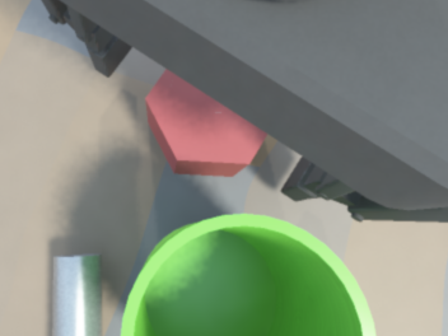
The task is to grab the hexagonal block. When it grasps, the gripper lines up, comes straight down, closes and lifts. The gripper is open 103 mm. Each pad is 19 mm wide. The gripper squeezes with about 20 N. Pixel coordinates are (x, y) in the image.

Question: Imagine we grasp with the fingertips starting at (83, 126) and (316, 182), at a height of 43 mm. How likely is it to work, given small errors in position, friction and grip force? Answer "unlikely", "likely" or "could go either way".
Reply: could go either way
